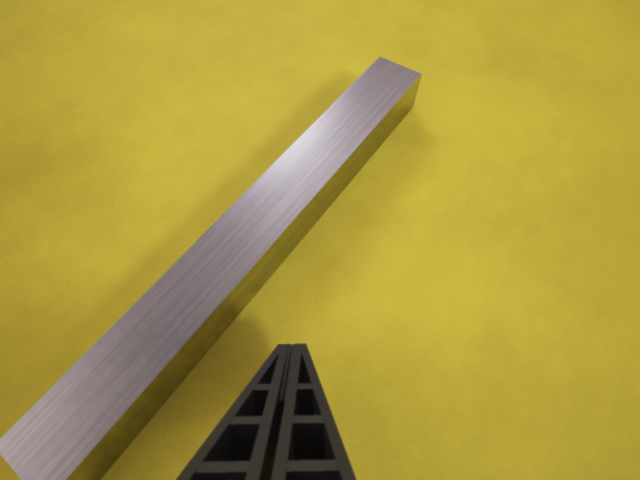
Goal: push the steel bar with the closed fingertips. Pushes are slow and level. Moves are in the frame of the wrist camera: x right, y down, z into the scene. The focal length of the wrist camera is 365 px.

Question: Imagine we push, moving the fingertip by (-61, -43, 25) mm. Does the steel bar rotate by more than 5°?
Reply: Yes.

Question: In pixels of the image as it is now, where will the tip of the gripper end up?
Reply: (122, 220)

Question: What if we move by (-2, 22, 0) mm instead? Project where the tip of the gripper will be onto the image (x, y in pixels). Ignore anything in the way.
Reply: (284, 452)

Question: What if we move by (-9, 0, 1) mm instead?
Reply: (261, 370)

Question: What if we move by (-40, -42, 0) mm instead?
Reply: (146, 220)

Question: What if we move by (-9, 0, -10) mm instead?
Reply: (255, 386)
